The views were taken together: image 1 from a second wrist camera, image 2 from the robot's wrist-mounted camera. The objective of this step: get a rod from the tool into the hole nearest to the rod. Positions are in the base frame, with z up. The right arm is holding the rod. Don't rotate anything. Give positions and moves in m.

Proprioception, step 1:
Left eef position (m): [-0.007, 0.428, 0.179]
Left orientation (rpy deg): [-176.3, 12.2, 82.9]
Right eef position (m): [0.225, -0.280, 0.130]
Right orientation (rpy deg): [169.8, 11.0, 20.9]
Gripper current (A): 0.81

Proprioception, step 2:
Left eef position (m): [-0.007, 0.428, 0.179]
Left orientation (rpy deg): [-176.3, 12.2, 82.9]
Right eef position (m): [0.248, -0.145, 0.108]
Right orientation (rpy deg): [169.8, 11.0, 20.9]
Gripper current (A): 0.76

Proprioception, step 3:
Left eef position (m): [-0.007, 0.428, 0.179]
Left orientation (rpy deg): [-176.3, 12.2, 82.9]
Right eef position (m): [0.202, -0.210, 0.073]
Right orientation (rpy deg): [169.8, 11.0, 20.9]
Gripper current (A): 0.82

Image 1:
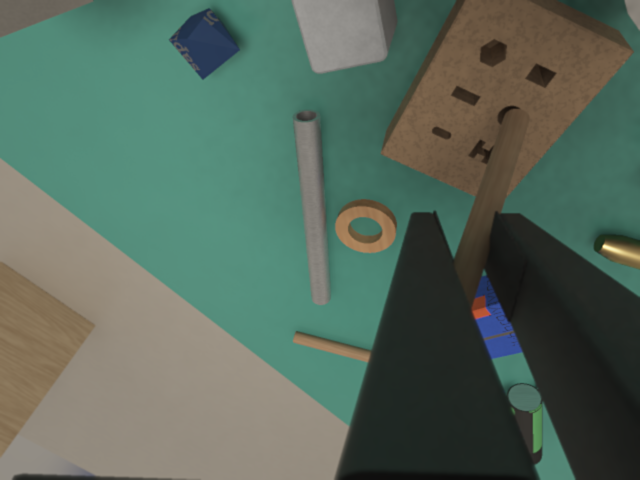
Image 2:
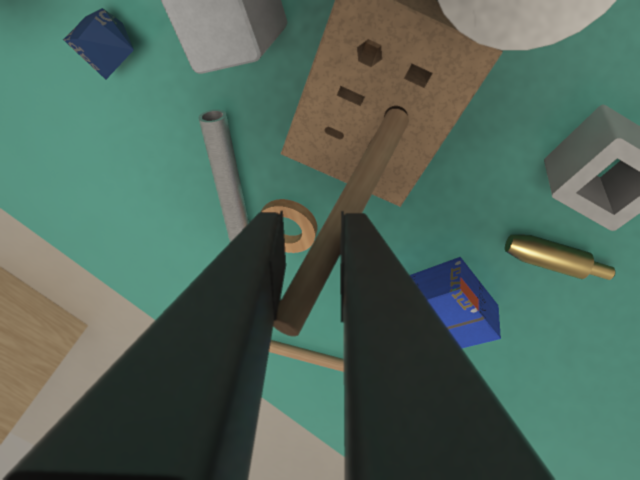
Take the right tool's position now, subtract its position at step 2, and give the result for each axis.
[-0.046, -0.065, -0.035]
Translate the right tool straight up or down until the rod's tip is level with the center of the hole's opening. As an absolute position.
[0.202, -0.210, 0.067]
